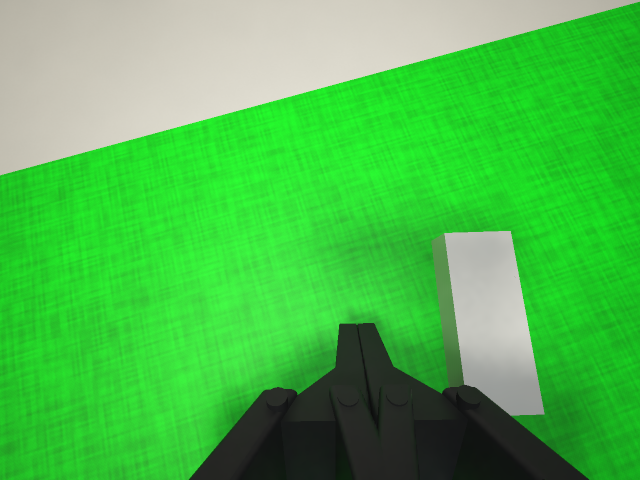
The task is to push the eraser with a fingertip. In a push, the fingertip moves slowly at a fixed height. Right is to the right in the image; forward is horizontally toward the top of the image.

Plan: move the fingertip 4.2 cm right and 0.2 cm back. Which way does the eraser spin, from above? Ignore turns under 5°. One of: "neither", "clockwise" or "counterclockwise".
counterclockwise

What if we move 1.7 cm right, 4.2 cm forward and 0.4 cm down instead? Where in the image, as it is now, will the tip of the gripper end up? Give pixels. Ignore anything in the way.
[398, 226]

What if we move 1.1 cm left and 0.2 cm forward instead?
[321, 346]

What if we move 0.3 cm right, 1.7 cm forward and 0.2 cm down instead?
[363, 297]
